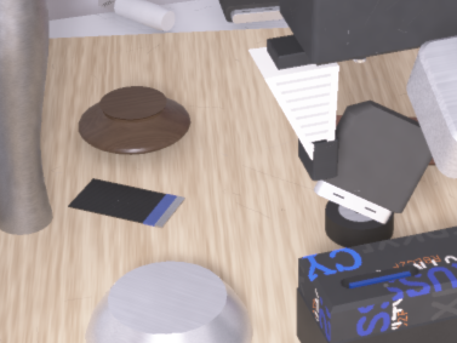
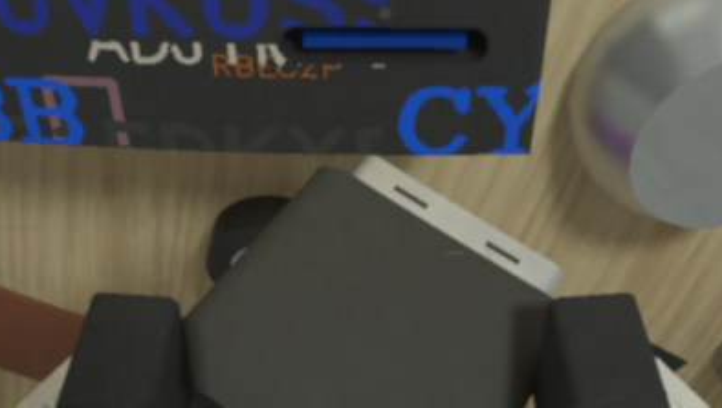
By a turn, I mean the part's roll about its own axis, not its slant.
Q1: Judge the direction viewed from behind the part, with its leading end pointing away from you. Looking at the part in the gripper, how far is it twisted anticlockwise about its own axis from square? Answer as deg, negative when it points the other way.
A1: -15

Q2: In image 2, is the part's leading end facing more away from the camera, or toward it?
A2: away

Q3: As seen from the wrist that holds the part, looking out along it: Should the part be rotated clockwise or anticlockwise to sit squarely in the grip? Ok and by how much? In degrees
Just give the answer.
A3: 15° anticlockwise
